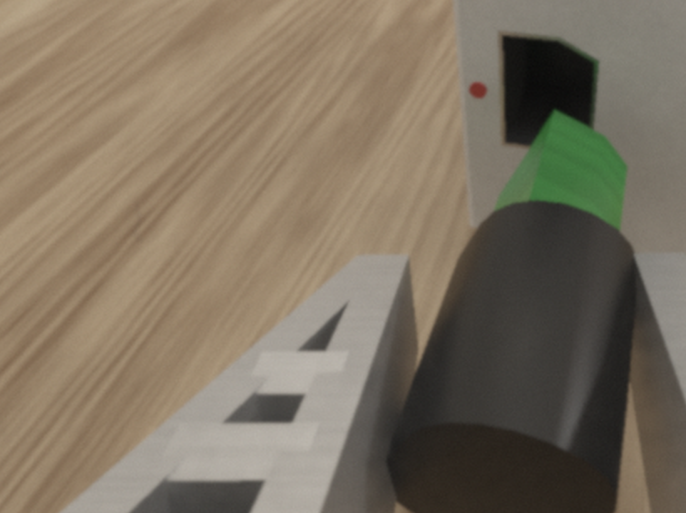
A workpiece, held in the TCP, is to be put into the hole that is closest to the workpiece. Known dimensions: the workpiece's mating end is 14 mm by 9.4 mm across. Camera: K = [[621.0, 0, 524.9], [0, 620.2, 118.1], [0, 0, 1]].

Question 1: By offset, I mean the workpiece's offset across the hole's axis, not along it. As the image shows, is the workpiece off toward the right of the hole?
Yes
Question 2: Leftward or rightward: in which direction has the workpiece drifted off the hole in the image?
Rightward
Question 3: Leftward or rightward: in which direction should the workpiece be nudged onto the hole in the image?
Leftward
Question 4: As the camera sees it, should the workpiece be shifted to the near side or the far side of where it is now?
the near side
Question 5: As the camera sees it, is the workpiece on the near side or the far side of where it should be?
the far side
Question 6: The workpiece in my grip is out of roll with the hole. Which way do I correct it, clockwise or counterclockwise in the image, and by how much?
Counterclockwise, by 25°.
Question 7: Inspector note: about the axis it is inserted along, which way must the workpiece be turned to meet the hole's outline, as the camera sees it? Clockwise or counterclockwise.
counterclockwise
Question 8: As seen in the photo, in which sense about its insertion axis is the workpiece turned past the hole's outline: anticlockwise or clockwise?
clockwise
